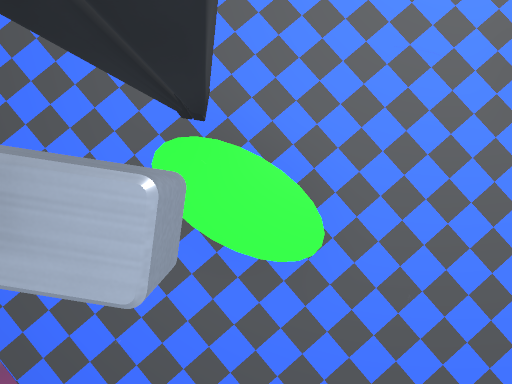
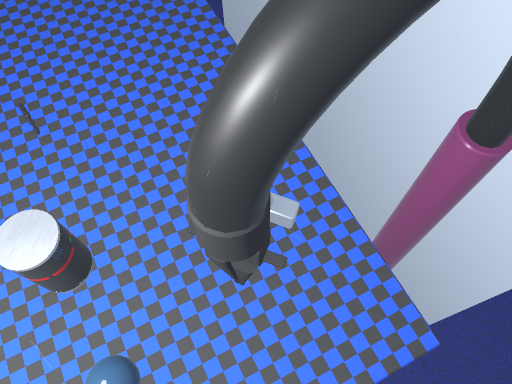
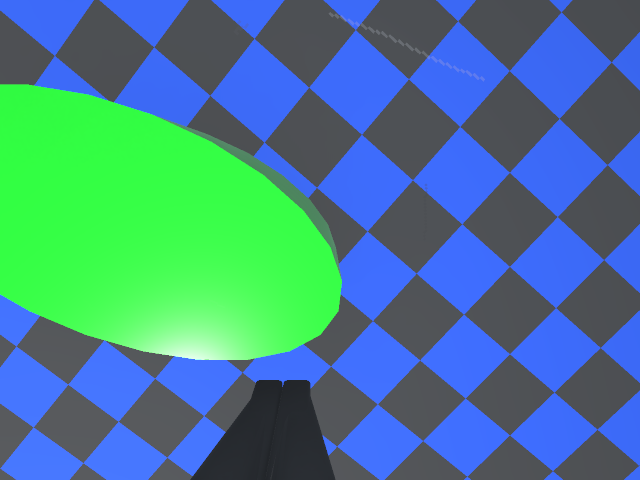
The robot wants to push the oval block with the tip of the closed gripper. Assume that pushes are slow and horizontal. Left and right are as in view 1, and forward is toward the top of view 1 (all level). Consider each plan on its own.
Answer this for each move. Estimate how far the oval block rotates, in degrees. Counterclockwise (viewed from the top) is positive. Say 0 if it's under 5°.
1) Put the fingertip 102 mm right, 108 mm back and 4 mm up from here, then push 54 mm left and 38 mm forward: 0
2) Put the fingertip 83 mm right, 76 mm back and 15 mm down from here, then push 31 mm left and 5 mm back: -16
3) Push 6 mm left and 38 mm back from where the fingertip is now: 23
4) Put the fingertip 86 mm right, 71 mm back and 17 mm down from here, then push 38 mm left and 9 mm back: -21
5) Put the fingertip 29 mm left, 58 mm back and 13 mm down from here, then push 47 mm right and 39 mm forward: -53
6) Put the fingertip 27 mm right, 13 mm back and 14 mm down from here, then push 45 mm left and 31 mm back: 43
